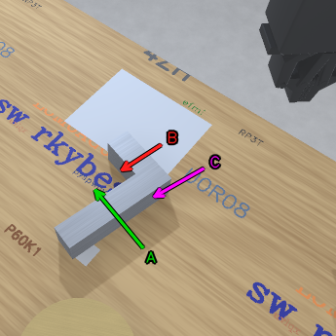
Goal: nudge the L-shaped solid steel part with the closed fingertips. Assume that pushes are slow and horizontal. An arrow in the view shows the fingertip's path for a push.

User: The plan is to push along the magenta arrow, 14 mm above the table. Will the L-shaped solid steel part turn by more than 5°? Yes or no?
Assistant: Yes
